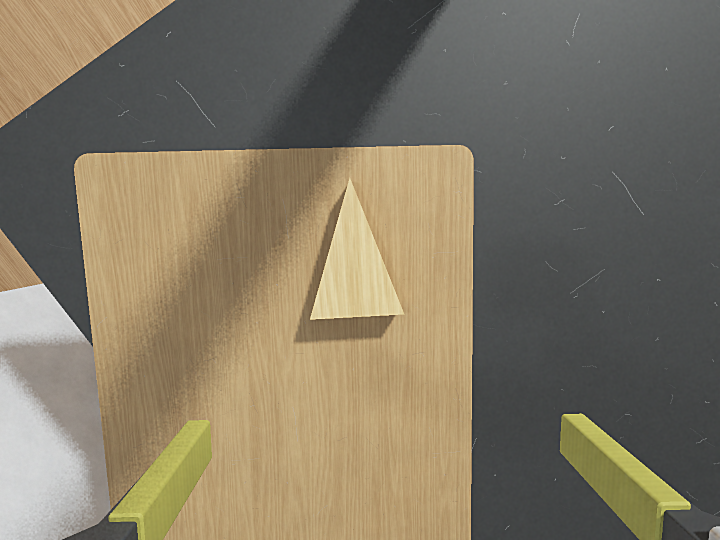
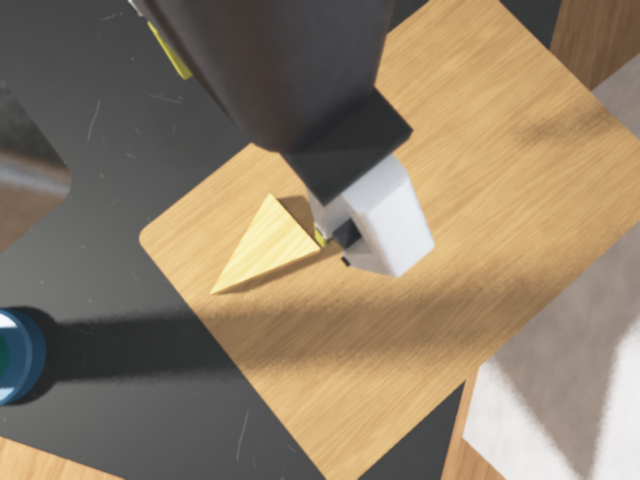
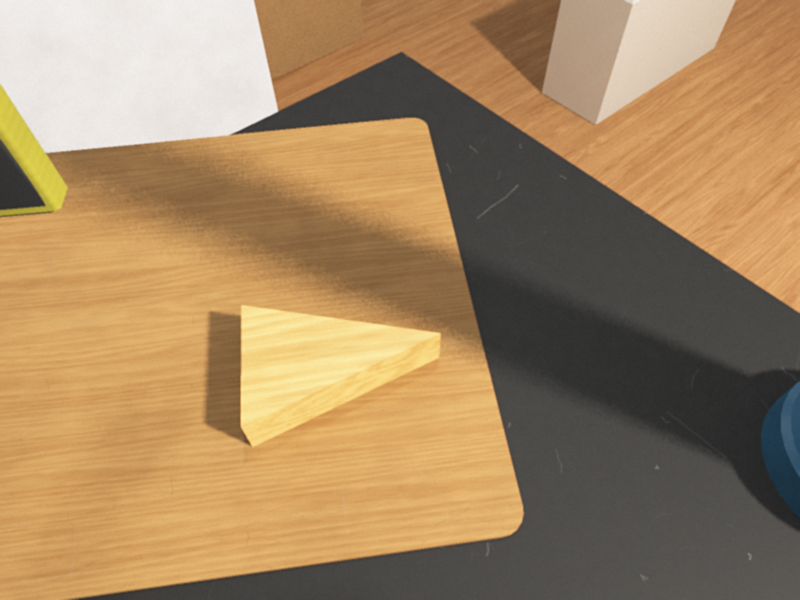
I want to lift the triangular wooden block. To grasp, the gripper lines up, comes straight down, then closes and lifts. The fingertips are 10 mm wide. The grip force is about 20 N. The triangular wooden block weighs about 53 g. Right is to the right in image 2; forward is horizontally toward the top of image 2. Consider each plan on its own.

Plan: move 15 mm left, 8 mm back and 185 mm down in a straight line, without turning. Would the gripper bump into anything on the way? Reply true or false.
false

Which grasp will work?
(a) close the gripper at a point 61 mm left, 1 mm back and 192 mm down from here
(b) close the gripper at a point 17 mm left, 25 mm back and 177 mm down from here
(b)

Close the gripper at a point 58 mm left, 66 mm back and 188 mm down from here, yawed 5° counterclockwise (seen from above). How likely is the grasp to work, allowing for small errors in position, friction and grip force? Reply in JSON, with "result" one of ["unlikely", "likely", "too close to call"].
{"result": "likely"}

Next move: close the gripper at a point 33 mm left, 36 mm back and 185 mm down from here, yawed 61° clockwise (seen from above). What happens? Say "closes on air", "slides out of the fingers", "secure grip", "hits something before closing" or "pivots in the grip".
hits something before closing

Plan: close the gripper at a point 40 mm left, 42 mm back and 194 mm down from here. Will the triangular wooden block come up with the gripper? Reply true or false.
true

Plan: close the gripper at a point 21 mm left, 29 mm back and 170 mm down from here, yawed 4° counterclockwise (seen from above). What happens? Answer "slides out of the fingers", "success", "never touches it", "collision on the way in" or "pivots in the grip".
never touches it

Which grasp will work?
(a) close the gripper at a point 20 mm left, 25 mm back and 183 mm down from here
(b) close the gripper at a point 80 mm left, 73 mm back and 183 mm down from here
(a)
